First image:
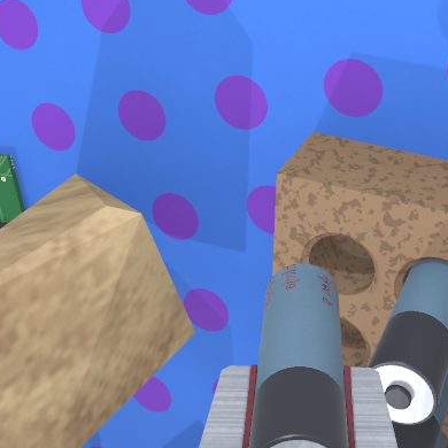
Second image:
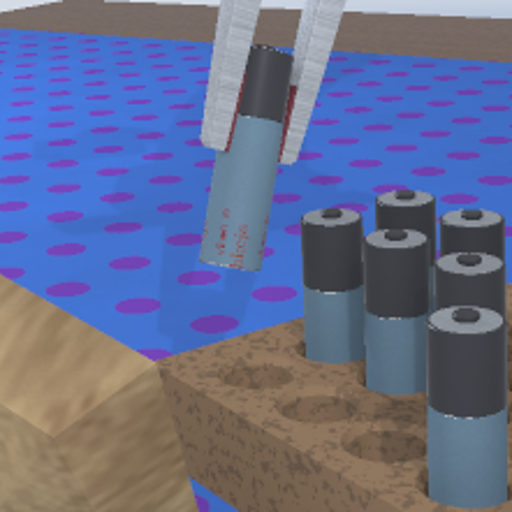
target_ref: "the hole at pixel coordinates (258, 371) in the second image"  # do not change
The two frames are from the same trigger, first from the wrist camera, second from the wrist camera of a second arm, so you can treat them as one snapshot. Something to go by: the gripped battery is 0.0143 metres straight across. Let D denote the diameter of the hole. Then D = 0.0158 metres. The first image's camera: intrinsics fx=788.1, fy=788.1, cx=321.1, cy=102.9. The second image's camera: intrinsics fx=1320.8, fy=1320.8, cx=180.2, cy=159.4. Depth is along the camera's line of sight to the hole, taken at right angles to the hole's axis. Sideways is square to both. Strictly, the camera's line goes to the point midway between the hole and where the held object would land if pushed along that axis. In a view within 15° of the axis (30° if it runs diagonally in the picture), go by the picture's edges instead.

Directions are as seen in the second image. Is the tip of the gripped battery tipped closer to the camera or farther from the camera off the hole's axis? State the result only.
Closer
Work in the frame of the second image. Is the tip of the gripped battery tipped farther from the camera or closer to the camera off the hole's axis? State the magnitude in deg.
Closer, 18°
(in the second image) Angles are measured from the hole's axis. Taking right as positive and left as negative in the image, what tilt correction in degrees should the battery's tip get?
12°
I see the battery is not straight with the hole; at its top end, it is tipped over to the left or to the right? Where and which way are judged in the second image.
It is tipped to the right.
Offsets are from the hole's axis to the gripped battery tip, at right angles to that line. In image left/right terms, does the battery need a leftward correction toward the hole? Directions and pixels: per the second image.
No
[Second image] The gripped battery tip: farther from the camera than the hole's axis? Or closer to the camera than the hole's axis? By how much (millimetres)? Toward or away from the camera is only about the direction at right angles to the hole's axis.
Farther, 6.8 mm
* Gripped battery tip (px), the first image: (302,295)
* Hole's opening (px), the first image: (339,269)
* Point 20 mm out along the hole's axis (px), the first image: (308,322)
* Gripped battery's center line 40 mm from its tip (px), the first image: (299,431)
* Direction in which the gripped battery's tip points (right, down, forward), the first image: [-0.01, -0.27, 0.96]
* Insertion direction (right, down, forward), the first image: [0.34, -0.36, 0.87]
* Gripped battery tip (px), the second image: (229,267)
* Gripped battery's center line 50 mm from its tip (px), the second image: (263,52)
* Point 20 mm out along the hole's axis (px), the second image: (254,288)
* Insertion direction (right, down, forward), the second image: [0.06, 0.97, 0.24]
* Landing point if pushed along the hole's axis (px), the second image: (234,361)
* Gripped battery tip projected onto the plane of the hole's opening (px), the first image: (339,236)
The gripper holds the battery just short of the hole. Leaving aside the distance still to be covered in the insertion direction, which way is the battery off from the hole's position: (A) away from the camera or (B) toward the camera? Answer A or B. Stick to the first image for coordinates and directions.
B
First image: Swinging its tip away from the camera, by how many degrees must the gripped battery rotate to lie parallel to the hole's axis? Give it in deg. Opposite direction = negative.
-15
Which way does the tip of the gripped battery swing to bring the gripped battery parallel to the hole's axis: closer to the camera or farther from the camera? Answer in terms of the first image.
Closer
